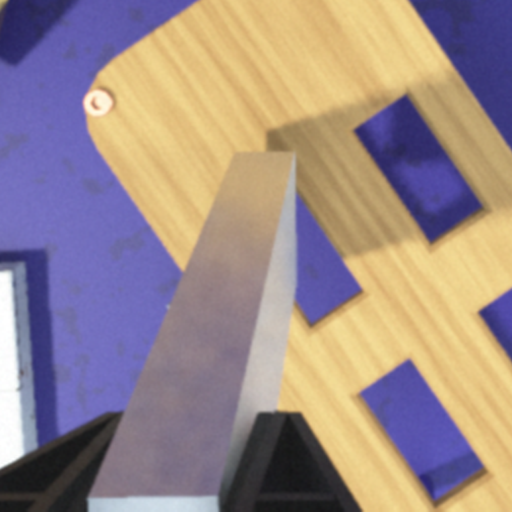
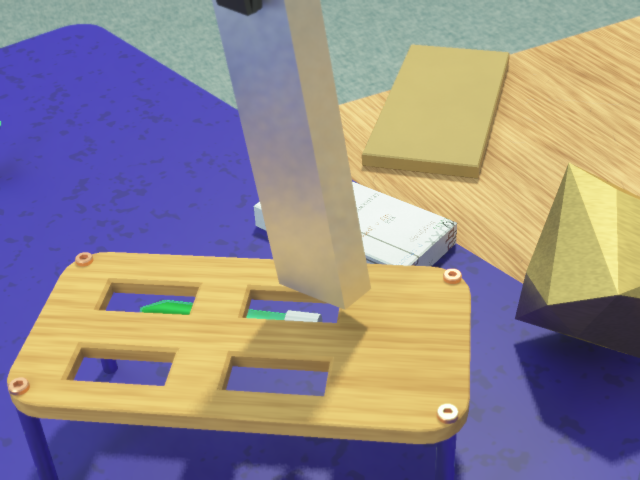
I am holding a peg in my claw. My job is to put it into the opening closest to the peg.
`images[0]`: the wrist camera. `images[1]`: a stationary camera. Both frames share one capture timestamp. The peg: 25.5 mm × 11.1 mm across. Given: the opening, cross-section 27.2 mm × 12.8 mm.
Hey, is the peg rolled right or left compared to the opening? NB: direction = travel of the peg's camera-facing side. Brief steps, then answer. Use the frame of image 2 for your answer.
Across its leading end, its midline runs from [311, 296] to [337, 276]
Matched to the opening, that would run from [321, 297] to [326, 274]
So it's rolled about 34° left
Final answer: left

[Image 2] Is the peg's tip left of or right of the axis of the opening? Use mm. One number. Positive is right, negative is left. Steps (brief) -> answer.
Leading end at [324, 286], opening at [292, 303]
Gap along the axis ≈ 7.2 mm
Pushed straight in, it lands at [325, 305]
Its miss has a component of 32.9 px right
Scale that way ≈ 3.47 px/mm
Offset = 32.9 / 3.47 = 9.5 mm
Final answer: 9.5

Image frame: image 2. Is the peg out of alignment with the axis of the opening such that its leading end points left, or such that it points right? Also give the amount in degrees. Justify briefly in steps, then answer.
Leading end at [324, 286]
50 mm back along its center line: [291, 127]
If it were straight, that would be at [316, 133]
The difference has a component of 24.0 px left
At about 3.94 px/mm, that's 24.0 / 3.94 = 6.1 mm
Its back end leans asin(6.1 / 50) = 7° that way, so its leading end points right
Final answer: right, 7°

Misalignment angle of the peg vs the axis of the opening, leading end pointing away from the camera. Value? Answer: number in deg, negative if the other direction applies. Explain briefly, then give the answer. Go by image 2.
Leading end at [324, 286]
50 mm back along its center line: [291, 127]
If it were straight, that would be at [316, 133]
The difference has a component of 9.6 px away from the camera
At about 2.02 px/mm, that's 9.6 / 2.02 = 4.8 mm
Its back end leans asin(4.8 / 50) = 6° that way, so its leading end points toward the camera
Final answer: -6

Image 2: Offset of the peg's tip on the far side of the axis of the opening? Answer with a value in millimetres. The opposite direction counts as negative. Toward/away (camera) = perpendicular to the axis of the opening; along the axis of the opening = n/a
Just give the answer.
-1.9
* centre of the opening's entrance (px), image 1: [297, 253]
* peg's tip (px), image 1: [265, 218]
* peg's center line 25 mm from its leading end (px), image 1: [252, 267]
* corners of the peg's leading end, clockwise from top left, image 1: [234, 151], [294, 151], [296, 283], [237, 283]
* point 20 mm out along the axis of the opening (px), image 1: [288, 276]
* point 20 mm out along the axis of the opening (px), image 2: [287, 248]
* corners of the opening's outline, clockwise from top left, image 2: [250, 286], [341, 291], [336, 320], [241, 315]
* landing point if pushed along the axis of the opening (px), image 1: [269, 211]
